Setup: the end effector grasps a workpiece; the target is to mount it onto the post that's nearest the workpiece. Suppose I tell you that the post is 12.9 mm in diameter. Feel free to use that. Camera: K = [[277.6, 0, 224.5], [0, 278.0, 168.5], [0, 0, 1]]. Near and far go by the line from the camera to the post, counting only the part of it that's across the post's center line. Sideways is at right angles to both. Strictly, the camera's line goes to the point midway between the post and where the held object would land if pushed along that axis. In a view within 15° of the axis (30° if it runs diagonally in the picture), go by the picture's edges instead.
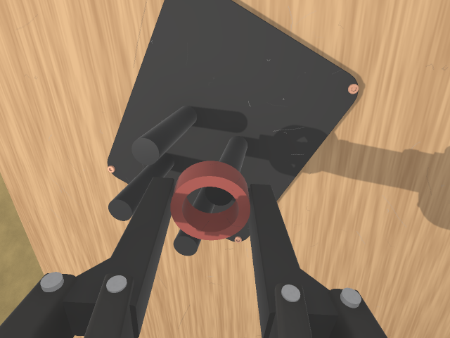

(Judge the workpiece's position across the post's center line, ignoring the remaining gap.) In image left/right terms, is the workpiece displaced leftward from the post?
Yes
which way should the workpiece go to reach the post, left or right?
right
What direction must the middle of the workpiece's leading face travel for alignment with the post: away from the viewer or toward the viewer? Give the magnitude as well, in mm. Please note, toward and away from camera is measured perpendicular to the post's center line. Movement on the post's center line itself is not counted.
Away, 1.7 mm
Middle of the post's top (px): (218, 193)
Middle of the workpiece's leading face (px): (211, 192)
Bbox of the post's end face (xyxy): [205, 180, 232, 205]
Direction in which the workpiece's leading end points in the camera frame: [0.00, -0.49, 0.87]
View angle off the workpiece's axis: 34°
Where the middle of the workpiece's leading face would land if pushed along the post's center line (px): (213, 188)
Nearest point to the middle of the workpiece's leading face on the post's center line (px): (217, 198)
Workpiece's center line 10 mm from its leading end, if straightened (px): (206, 205)
